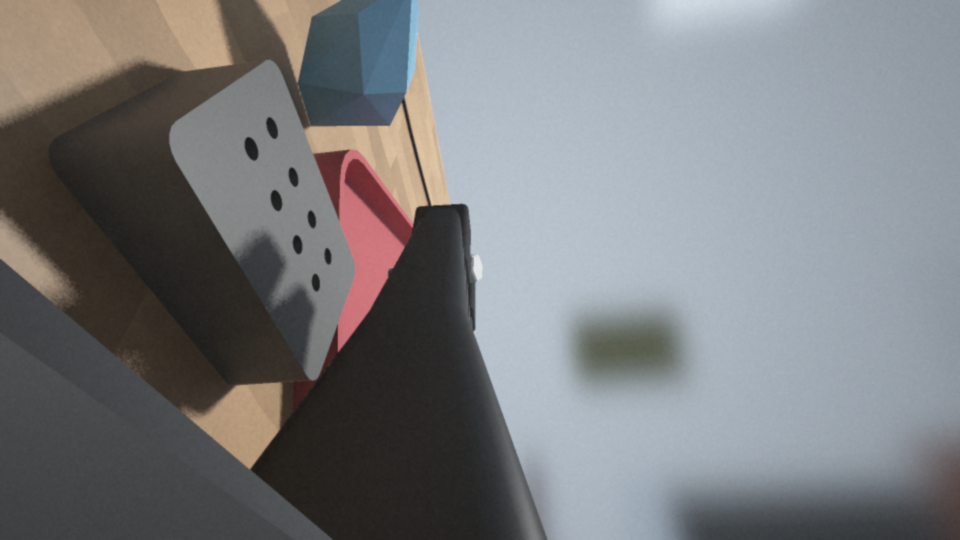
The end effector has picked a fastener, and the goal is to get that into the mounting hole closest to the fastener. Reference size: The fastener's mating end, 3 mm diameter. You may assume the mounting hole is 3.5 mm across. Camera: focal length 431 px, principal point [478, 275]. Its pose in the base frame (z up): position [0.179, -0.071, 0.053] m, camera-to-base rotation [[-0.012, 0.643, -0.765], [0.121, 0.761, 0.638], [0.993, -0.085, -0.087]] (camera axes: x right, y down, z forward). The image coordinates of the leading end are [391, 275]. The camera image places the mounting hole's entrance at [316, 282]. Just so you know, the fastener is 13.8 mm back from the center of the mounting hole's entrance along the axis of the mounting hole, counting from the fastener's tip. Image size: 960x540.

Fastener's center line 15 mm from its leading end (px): [462, 269]
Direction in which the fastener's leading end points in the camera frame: [-0.93, 0.07, 0.36]
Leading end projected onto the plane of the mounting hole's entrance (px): [322, 281]
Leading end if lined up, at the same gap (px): [387, 276]

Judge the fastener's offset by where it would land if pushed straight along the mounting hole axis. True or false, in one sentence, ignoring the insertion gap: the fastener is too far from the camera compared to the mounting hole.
True, it is too far from the camera.

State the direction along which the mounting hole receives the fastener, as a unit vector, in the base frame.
[0.00, 0.00, -1.00]

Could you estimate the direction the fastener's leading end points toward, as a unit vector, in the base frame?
[-0.22, 0.17, -0.96]

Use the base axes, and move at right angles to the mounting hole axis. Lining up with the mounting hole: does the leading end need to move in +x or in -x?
+x

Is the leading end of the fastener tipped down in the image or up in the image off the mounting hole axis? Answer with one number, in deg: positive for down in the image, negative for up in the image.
-0.2

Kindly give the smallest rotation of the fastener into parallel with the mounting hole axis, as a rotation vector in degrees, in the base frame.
[-10, -13, 0]

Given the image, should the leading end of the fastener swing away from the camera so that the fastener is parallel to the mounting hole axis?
No
